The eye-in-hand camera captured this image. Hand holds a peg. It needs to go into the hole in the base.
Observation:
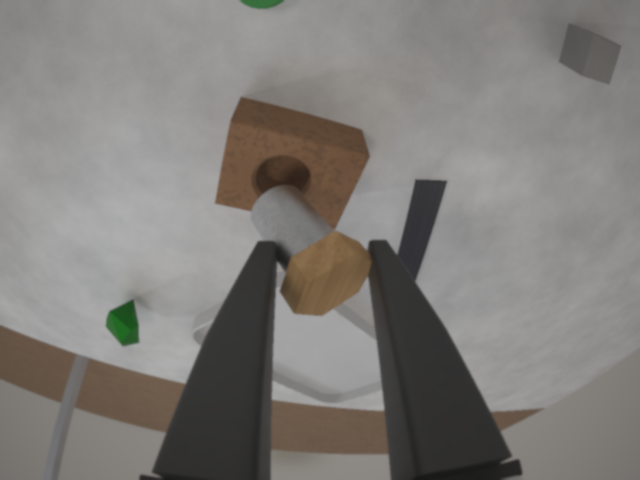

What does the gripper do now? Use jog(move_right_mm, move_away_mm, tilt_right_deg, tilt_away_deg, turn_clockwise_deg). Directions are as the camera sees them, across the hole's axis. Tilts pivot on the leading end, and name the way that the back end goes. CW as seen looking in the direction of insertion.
jog(2.1, -7.2, -31, -3, 0)
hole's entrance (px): (283, 181)
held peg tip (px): (276, 208)
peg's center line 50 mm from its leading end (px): (330, 280)
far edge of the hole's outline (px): (281, 204)
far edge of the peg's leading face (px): (274, 228)
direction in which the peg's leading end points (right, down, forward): [-0.53, -0.66, 0.53]
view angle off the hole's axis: 34.7°
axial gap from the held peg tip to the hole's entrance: 13.6 mm
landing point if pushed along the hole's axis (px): (278, 192)
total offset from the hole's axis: 7.5 mm
